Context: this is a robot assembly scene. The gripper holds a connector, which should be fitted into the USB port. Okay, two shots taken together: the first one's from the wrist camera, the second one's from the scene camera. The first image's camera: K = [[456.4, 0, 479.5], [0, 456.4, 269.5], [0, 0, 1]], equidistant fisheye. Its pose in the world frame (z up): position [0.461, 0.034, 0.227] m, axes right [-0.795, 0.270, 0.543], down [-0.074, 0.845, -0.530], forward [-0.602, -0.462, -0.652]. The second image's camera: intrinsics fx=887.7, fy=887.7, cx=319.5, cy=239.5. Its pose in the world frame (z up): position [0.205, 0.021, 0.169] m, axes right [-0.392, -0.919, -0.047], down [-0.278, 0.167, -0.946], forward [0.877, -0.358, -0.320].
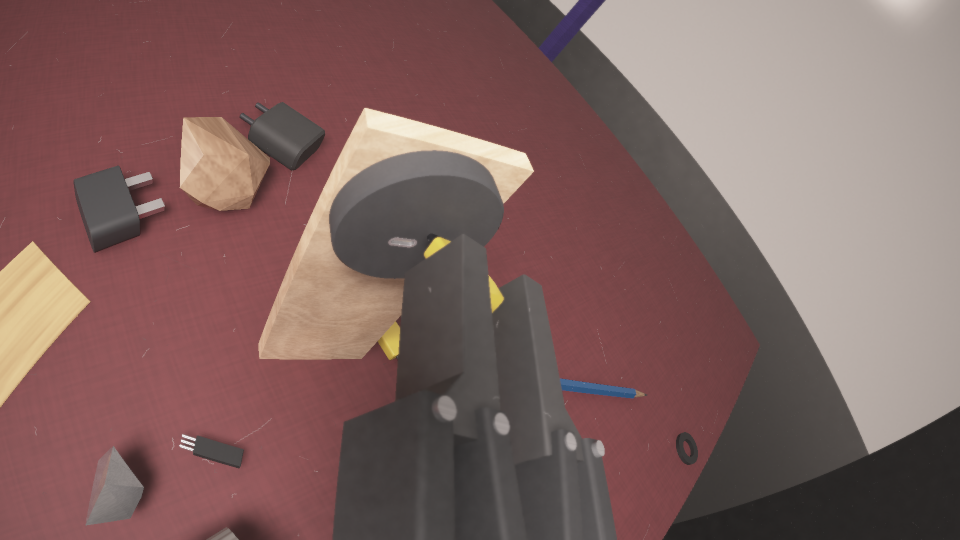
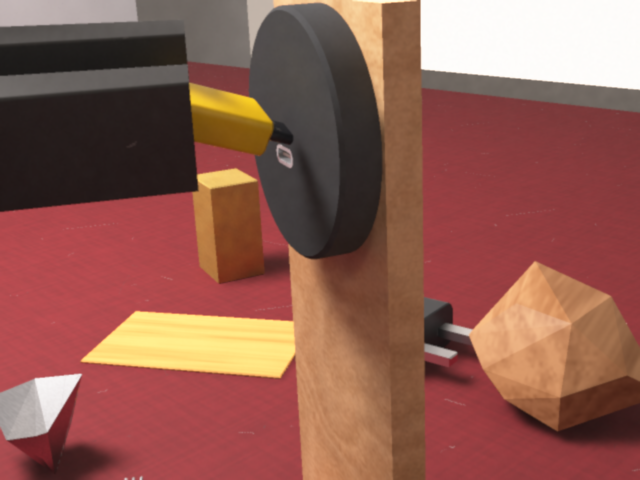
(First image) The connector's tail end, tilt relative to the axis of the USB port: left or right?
right
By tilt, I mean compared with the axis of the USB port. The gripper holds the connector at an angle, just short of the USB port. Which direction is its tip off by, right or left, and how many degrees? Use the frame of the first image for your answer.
Left, 14.0 degrees
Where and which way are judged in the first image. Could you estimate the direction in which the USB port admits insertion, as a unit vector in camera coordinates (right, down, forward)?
[-0.27, -0.84, 0.46]
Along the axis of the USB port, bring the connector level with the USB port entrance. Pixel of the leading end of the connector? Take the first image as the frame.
(435,233)
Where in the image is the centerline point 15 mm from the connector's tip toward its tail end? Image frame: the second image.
(224,119)
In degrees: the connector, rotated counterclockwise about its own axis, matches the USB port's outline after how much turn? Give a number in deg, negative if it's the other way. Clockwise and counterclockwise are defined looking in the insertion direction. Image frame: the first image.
14.9
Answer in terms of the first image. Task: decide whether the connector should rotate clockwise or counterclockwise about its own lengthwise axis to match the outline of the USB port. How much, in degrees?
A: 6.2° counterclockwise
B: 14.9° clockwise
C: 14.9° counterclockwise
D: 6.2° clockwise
C
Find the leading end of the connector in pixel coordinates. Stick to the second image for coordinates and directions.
(287,133)
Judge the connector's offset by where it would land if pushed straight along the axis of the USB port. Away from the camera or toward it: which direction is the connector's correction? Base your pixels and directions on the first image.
Away from the camera.
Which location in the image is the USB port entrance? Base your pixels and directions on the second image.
(284,156)
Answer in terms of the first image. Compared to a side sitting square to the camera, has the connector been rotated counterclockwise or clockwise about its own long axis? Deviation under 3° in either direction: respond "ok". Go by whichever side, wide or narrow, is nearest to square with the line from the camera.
counterclockwise
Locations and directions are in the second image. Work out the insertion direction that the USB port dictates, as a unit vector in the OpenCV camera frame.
[0.92, -0.17, 0.36]
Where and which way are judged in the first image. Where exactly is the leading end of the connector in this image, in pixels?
(436,238)
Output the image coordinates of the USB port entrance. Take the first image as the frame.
(402,242)
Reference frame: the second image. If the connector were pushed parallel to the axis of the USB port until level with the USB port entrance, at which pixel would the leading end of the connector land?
(296,132)
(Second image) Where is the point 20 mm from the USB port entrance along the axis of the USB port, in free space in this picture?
(200,167)
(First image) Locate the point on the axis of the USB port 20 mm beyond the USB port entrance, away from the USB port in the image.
(415,296)
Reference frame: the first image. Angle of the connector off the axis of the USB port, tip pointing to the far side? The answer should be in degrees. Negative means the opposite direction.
14.3
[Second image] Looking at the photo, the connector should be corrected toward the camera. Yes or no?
No
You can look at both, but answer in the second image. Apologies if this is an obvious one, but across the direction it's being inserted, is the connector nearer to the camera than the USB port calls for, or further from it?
nearer
